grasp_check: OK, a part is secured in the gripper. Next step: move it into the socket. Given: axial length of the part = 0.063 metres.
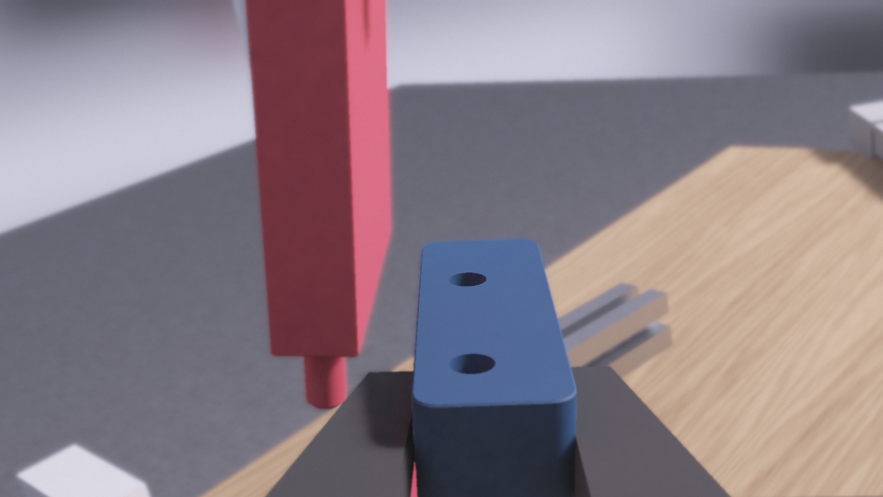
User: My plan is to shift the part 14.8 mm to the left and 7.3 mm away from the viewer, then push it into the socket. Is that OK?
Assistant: No. That move goes the wrong way. Tilt the part's rear end 2.1 deg to the left, pivoting on its tip. Move the part 14.8 mm to the right and 7.3 mm away from the viewer. Then slide it straight in.
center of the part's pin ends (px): (342, 348)
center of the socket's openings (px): (469, 317)
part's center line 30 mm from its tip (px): (331, 78)
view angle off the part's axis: 64.3 deg
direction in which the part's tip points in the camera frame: [-0.01, 0.93, 0.37]
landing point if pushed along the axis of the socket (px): (342, 350)
